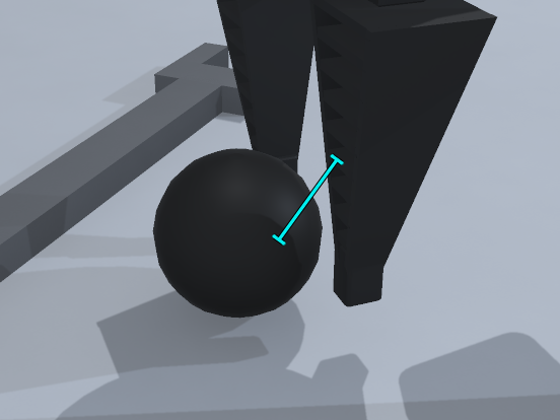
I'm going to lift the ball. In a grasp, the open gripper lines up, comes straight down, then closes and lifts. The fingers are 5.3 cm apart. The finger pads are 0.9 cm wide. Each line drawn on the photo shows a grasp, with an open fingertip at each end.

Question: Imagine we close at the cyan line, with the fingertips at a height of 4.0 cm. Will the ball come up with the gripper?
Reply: No.
